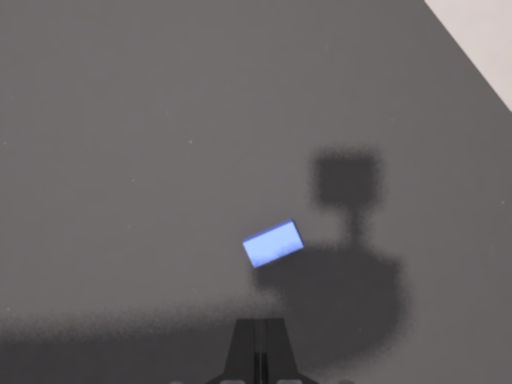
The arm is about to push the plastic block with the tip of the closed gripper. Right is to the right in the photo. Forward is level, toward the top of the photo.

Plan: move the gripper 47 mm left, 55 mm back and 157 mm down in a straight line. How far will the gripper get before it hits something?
All the way
